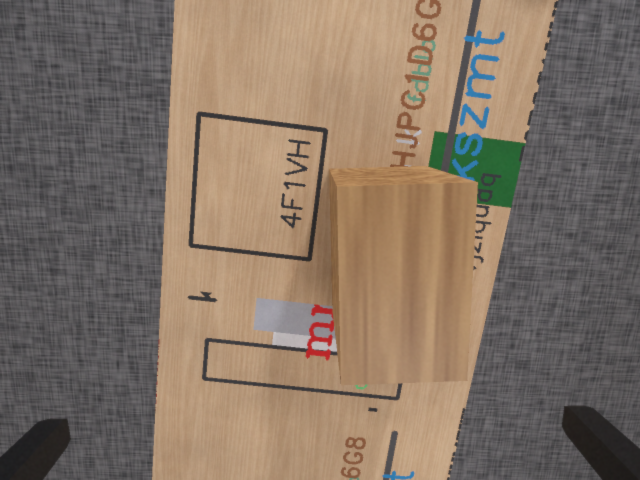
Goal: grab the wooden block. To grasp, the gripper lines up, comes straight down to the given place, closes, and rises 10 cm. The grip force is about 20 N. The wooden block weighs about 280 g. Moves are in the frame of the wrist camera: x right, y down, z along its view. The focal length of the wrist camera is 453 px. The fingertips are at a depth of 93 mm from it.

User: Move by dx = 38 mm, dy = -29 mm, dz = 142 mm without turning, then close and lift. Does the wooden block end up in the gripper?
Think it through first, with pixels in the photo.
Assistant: Open fingertips: [294, 258] and [490, 254]
Their height above the table: 49 mm
Way in: clear.
The fingers overlap it by 40 mm from their tips.
Width at the pads: 58 mm
Once gripped, the pads press on it head-on.
Weight: about 280 g
Center of mass: [388, 260], 4 mm horizontally from the middle of where it's gripped
The pads can hold that.
Answer: Yes

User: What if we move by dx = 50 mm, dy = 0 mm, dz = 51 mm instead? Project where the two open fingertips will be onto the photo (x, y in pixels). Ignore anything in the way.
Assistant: [315, 361] and [632, 354]

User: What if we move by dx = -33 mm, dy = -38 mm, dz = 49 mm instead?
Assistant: [49, 241] and [375, 234]

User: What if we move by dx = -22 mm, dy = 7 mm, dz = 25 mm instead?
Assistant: [37, 413] and [427, 403]

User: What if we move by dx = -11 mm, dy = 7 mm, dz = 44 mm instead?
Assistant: [113, 390] and [448, 382]

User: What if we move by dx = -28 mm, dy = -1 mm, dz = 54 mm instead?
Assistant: [74, 356] and [387, 348]
